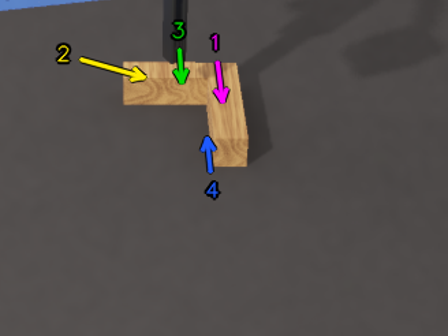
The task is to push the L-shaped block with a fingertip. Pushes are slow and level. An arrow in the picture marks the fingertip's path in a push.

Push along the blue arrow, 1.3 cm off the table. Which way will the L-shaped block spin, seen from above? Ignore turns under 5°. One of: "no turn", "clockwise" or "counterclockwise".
no turn
